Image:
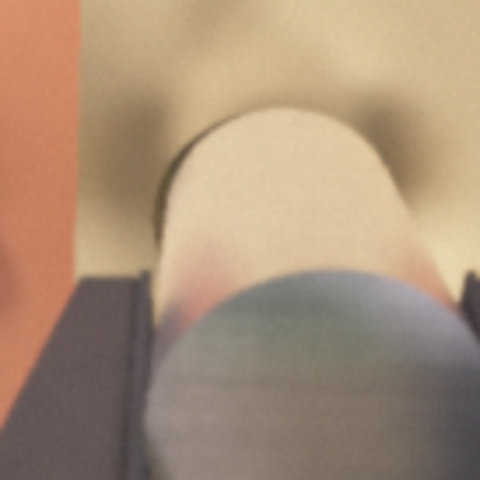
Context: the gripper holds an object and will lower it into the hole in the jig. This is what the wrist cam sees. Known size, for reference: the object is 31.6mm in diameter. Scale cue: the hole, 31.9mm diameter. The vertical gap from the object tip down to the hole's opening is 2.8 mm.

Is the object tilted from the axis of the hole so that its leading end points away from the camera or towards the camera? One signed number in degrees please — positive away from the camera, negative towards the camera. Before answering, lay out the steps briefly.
Leading end at (282, 221)
50 mm back along its center line: (315, 389)
If it were straight, that would be at (315, 389)
The difference has a component of 0.0 px towards the camera
At about 9.31 px/mm, that's 0.0 / 9.31 = 0.0 mm
Its rear end leans asin(0.0 / 50) = 0° that way
So: 0

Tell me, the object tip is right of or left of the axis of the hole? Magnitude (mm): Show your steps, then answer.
Leading end at (282, 221), hole at (267, 222)
Gap along the axis ≈ 2.8 mm
Pushed straight in, it lands at (281, 215)
Its miss has a component of 14.6 px right
Scale that way ≈ 7.2 px/mm
Offset = 14.6 / 7.2 = 2.0 mm
So: Right, 2.0 mm

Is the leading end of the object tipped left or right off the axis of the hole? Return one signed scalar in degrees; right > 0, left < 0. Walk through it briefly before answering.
Leading end at (282, 221)
50 mm back along its center line: (315, 389)
If it were straight, that would be at (315, 389)
The difference has a component of 0.0 px left
At about 10.52 px/mm, that's 0.0 / 10.52 = 0.0 mm
Its rear end leans asin(0.0 / 50) = 0° that way
So: 0
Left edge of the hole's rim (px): (155, 243)
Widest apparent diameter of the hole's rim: 228 px
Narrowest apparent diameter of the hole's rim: 214 px
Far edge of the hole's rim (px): (286, 325)
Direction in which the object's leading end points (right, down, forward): [0.00, -0.38, 0.93]
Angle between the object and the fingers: 22°
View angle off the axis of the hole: 19°
